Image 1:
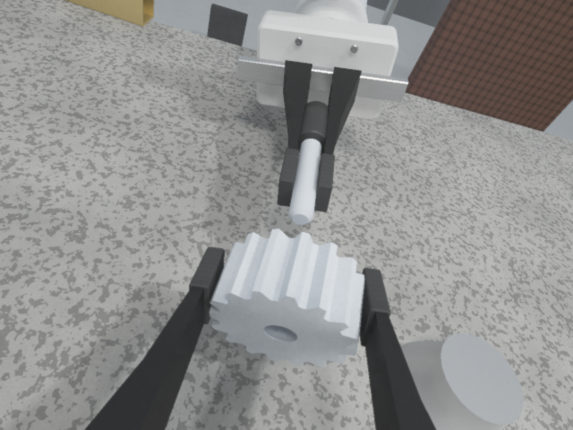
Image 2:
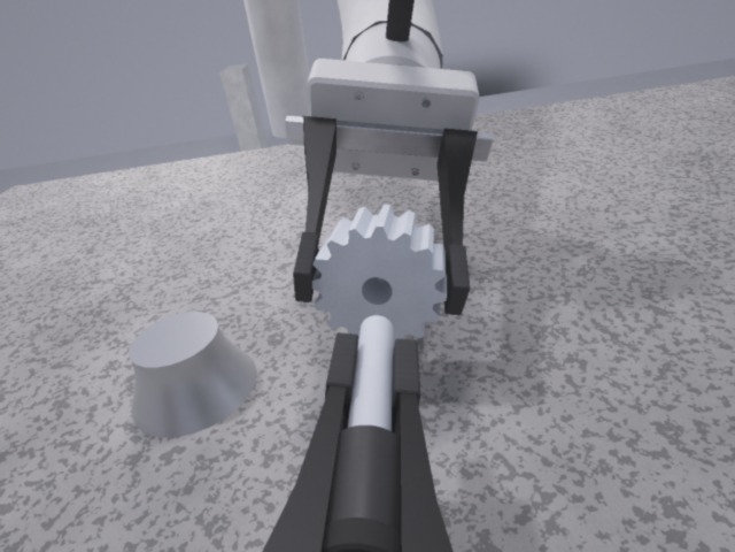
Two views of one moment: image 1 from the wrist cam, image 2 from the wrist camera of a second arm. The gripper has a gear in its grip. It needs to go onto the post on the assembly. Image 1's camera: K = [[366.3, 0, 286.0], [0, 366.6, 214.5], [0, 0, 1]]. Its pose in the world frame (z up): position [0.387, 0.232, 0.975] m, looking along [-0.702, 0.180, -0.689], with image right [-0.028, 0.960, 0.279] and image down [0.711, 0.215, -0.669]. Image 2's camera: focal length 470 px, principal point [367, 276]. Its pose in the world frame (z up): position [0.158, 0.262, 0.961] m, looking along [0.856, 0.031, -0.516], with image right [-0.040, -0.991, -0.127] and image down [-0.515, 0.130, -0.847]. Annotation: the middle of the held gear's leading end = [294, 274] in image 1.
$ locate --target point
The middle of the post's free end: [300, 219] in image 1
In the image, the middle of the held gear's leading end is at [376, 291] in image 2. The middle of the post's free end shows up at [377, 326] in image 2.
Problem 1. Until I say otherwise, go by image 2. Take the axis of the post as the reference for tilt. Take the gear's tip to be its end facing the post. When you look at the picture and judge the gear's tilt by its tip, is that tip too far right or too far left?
The tip is too far left.
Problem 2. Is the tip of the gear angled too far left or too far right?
Too far left
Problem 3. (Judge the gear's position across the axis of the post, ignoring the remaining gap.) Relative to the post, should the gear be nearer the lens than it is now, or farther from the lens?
Nearer
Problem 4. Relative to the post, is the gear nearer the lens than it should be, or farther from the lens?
Farther
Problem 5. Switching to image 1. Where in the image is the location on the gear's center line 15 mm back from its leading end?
[286, 310]
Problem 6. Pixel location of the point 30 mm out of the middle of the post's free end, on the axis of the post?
[291, 280]
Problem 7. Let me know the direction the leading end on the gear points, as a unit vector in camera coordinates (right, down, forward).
[0.22, -0.72, 0.66]
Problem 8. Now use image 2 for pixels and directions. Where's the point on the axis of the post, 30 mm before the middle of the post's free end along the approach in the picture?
[380, 283]
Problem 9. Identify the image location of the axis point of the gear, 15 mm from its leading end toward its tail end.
[381, 273]
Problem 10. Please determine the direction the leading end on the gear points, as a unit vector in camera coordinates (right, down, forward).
[-0.14, 0.45, -0.88]
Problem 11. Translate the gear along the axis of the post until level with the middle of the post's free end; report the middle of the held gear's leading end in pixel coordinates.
[373, 330]
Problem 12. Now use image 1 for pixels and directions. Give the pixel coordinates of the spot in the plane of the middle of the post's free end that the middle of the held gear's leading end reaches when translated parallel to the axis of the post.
[302, 222]
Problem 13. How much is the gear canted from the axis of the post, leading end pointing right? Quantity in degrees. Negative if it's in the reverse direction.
5
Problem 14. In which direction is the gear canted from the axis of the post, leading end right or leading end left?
right
